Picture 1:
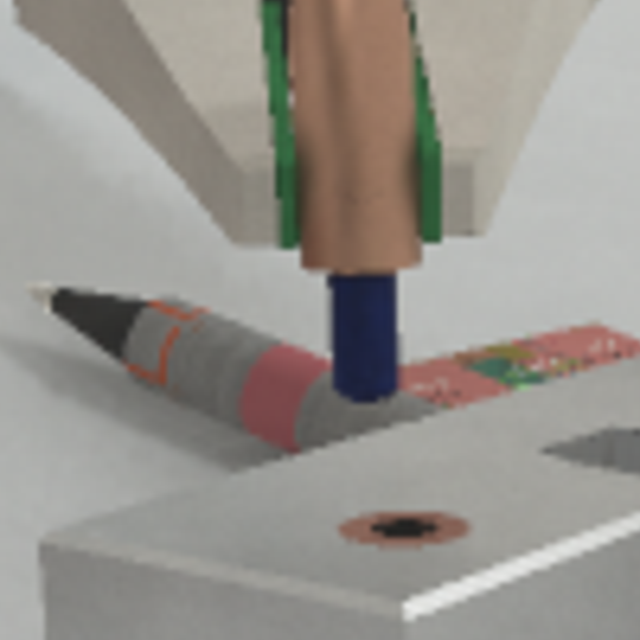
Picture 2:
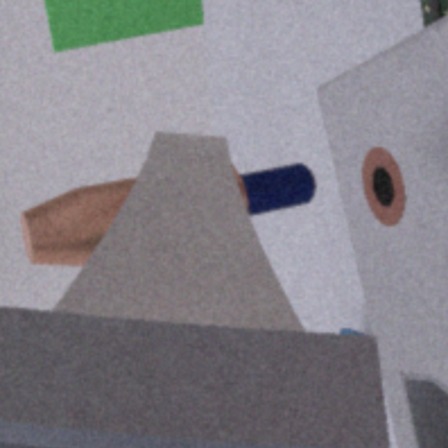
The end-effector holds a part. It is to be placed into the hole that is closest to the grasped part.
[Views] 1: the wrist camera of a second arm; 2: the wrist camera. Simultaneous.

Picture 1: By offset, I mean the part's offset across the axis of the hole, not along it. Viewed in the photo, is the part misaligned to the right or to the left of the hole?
Left
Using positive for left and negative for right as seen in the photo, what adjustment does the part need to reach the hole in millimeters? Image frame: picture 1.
-2.7 mm
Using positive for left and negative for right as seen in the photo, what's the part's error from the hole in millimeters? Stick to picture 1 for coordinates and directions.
+2.7 mm
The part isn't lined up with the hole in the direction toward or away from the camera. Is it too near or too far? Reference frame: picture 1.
Too near
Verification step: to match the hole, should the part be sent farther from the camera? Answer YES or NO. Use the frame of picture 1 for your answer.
YES
